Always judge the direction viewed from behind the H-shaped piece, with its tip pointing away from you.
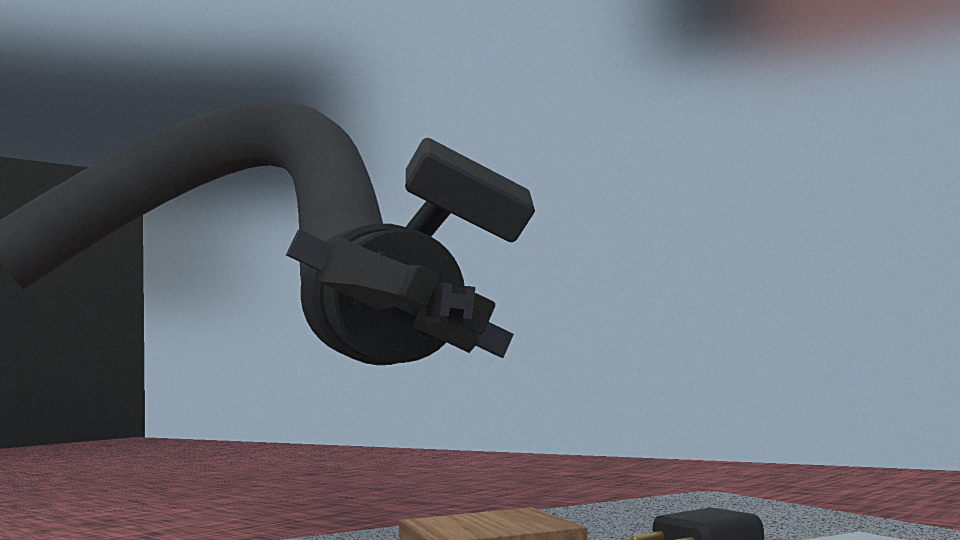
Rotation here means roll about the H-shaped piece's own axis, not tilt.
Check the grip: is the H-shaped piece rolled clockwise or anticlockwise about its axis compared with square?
clockwise
